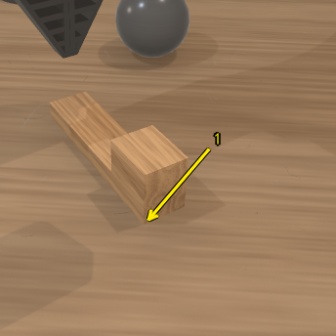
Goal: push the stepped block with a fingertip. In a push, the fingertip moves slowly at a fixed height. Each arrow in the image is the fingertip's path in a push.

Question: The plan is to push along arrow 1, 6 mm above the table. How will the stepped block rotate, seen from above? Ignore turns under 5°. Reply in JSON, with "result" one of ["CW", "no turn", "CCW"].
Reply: {"result": "CW"}
